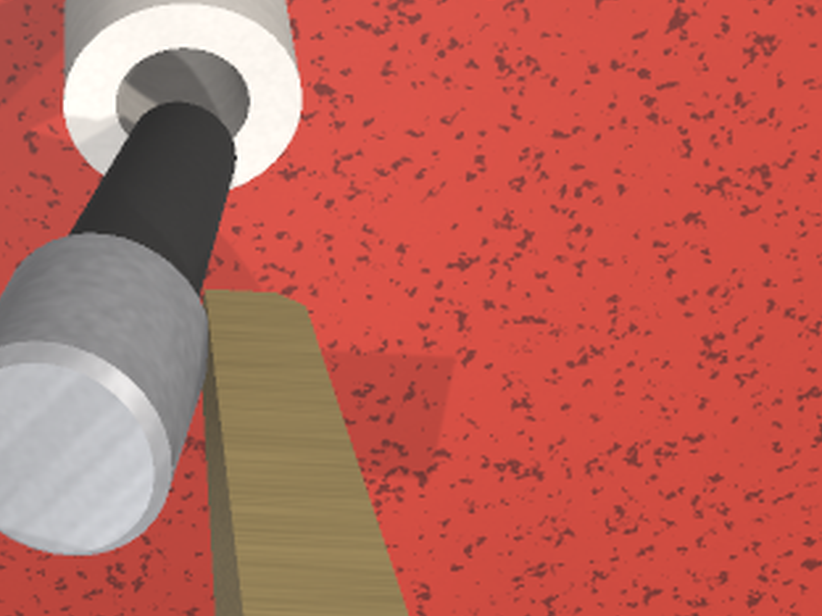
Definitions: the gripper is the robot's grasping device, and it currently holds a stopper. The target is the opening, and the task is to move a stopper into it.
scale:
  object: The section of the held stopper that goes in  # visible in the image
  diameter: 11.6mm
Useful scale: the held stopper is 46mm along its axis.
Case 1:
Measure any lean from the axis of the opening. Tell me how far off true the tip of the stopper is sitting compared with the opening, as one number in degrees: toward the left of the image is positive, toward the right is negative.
-13°
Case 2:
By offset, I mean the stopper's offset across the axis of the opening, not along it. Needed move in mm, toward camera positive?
3.0 mm
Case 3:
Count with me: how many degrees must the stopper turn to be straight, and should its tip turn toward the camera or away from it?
13 degrees, toward the camera.
